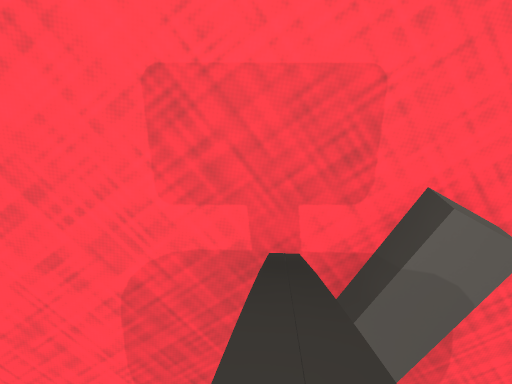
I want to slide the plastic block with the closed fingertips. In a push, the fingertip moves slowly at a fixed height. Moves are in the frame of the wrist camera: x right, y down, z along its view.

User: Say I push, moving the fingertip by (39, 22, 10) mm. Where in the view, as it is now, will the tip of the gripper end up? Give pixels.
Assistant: (394, 316)

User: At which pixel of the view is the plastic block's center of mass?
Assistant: (406, 296)

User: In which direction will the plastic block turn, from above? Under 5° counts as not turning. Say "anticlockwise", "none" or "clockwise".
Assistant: anticlockwise

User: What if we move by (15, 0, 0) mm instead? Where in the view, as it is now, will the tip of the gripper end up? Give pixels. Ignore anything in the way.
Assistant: (329, 258)

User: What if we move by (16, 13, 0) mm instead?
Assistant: (334, 299)

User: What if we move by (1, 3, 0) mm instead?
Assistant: (287, 269)
